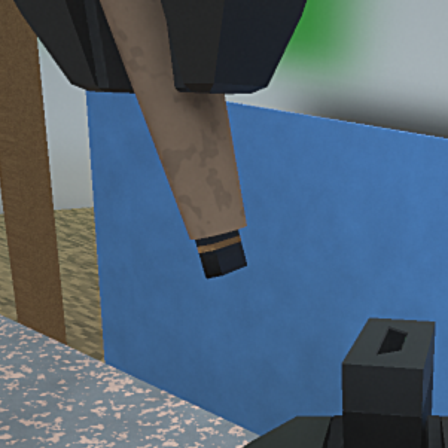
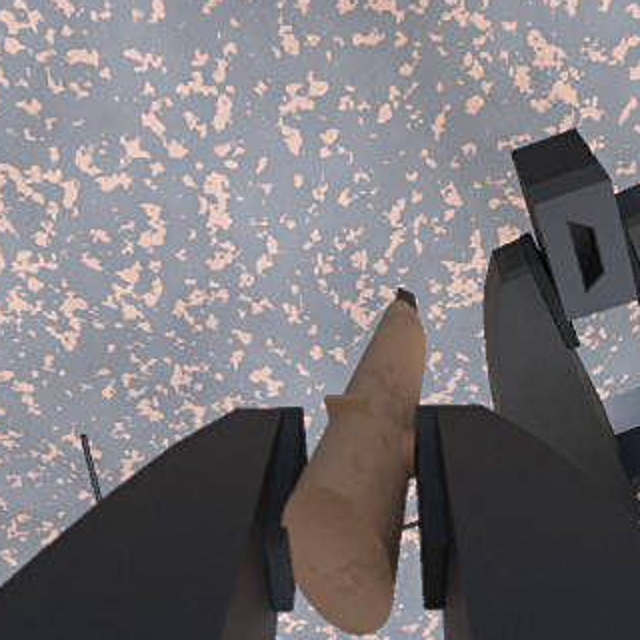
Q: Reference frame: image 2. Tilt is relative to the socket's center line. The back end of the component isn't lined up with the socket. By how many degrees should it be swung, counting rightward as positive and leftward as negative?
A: +11°

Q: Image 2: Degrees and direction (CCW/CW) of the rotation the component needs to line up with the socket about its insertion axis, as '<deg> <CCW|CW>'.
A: 11 CCW

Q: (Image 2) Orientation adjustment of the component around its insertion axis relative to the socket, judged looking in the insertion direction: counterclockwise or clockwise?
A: counterclockwise

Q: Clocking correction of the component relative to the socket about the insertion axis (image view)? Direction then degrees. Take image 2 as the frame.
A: CCW 11 deg

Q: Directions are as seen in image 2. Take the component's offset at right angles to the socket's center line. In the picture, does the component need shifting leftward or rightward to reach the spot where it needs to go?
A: It needs shifting rightward.

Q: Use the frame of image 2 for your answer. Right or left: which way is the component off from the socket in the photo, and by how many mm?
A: Left, 28.5 mm

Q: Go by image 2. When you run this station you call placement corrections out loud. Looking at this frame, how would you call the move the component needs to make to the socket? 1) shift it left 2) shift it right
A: 2
